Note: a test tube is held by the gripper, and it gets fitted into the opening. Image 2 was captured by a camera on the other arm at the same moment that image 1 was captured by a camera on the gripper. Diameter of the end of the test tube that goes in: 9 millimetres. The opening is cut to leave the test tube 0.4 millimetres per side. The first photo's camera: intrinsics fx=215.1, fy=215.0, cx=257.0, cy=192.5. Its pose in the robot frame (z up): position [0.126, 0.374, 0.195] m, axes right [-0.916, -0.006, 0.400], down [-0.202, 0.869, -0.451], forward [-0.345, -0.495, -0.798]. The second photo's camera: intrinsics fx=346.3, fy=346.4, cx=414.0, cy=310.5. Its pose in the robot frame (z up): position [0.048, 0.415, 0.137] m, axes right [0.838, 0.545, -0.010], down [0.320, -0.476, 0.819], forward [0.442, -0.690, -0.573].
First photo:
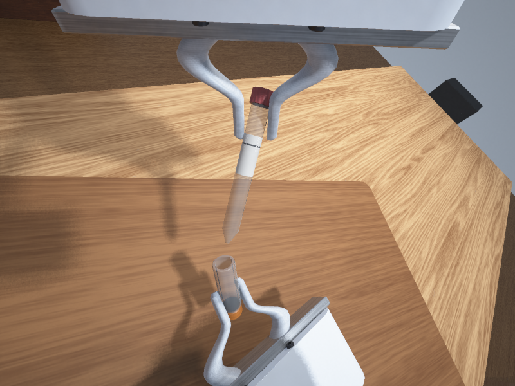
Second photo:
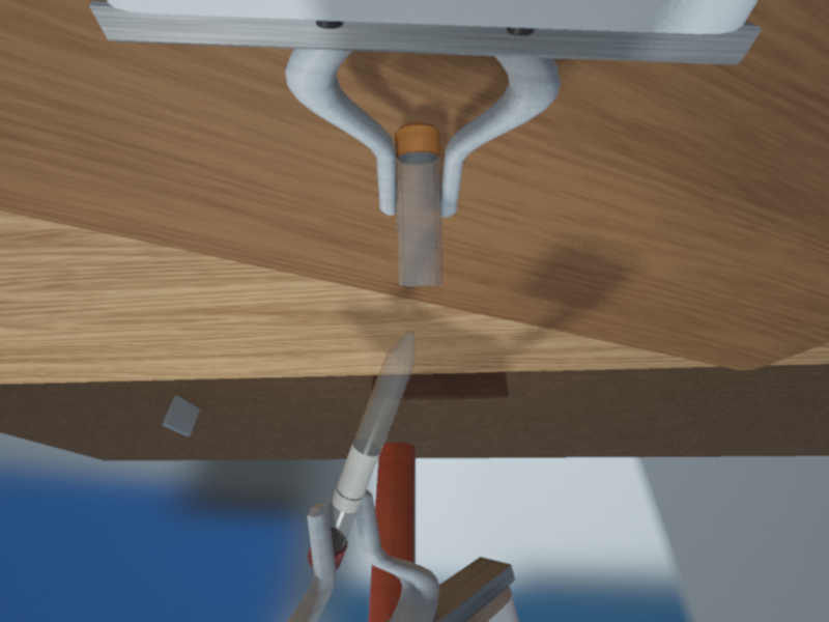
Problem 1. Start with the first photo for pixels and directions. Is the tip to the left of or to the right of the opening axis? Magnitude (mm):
Right, 4.0 mm

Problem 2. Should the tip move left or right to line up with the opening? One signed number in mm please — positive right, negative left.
-4.0

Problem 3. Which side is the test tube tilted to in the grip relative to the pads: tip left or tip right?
Left

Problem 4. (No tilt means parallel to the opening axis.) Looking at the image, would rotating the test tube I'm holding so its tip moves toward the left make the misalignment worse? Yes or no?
Yes

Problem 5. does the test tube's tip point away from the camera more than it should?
no

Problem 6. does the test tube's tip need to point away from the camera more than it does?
yes
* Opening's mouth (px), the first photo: (223, 262)
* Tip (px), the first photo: (227, 242)
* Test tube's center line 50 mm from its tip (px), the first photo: (249, 152)
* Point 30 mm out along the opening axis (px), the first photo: (215, 219)
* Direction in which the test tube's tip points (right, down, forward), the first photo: [-0.25, 0.94, 0.24]
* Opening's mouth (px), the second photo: (420, 284)
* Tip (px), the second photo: (410, 332)
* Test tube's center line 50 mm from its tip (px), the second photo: (354, 478)
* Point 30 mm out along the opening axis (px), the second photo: (423, 379)
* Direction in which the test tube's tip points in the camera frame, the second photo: [0.36, -0.93, -0.09]
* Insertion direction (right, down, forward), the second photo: [-0.03, -0.99, -0.14]
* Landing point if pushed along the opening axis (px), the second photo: (409, 285)
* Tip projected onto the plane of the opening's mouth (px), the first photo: (230, 261)
